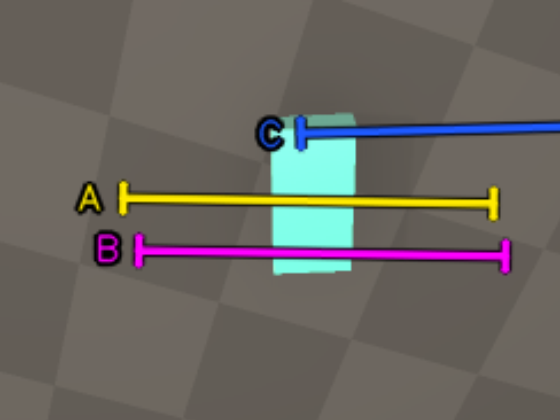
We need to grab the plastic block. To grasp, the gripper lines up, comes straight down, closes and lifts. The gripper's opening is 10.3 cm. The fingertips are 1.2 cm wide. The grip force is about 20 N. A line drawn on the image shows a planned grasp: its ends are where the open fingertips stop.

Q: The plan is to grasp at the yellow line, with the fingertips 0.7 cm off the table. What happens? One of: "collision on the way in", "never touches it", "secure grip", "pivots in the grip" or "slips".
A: secure grip
